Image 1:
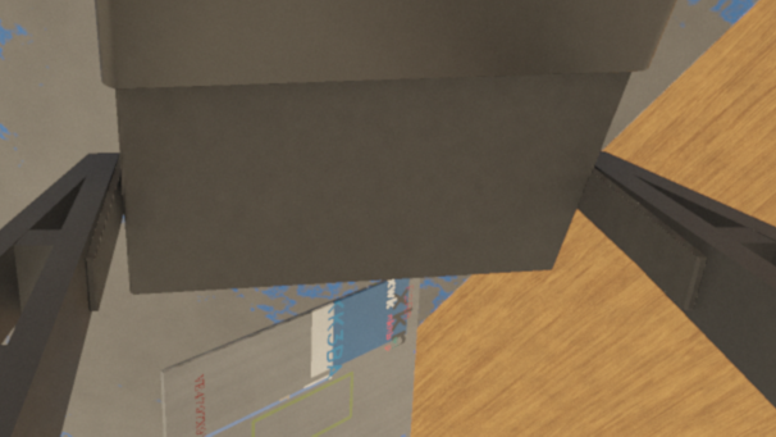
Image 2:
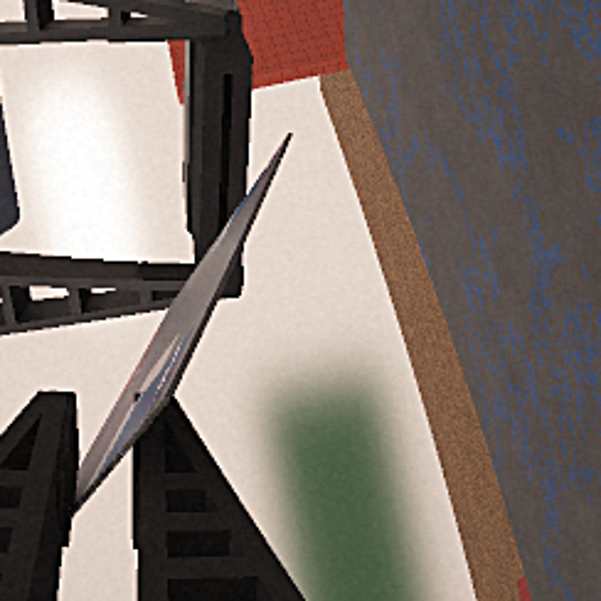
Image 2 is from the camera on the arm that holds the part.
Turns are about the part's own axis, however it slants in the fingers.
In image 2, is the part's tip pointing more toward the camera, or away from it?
away

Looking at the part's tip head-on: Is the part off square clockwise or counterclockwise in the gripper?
counterclockwise

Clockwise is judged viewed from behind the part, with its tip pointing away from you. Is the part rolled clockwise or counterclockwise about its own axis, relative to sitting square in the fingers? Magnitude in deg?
clockwise, 28 degrees

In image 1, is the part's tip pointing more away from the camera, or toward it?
toward

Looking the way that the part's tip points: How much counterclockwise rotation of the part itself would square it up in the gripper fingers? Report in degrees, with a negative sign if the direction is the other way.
28
